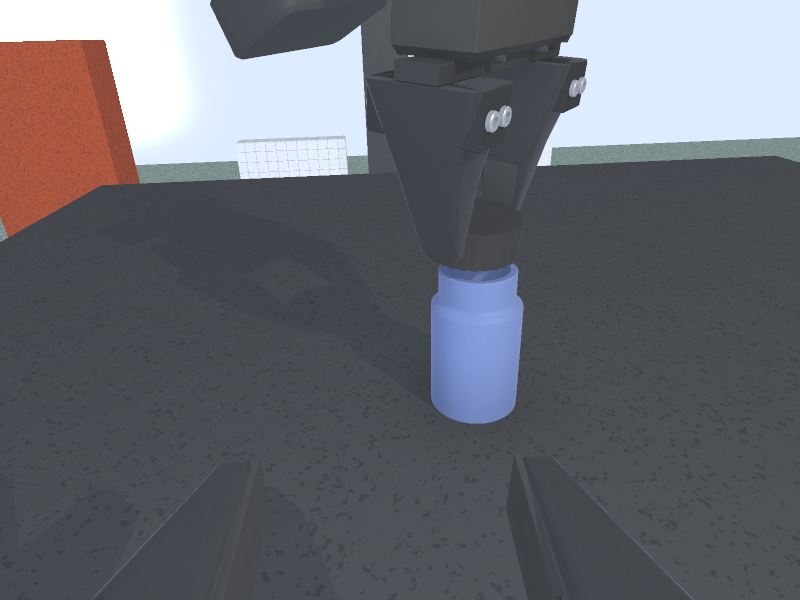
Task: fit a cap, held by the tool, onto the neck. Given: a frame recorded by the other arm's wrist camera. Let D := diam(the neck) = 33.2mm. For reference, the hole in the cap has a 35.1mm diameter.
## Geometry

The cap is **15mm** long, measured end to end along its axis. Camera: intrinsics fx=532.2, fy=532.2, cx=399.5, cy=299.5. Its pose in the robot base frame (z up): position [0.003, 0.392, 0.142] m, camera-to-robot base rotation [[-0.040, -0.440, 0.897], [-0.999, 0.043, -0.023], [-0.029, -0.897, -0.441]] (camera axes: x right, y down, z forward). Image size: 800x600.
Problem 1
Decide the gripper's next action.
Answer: Tilt the cap's rear end 3.5° left and 5.0° to the far side, pivoting on its leading end. Shift the cap 3 mm right and 2 mm to the near side. Then guide it straight on.

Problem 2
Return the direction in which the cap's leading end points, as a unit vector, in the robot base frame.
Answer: [0.10, 0.04, -0.99]

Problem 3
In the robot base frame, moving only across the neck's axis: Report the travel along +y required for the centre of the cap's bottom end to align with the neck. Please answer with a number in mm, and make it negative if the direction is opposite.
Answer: -3

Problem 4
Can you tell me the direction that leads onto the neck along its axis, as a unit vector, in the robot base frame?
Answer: [0.00, 0.00, -1.00]

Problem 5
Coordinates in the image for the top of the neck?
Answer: (478, 267)

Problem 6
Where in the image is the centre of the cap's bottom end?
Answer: (470, 248)

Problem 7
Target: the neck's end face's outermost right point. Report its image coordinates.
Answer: (516, 268)

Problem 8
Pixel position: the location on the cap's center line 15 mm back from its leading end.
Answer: (473, 215)

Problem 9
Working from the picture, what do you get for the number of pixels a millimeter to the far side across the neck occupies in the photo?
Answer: 0.9

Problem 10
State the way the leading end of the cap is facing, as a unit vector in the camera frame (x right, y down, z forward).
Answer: [-0.02, 0.85, 0.52]

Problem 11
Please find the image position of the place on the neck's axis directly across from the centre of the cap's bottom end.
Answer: (478, 250)

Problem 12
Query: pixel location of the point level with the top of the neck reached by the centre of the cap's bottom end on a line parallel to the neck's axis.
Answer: (469, 266)

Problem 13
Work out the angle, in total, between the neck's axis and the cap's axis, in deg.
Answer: 6.1°
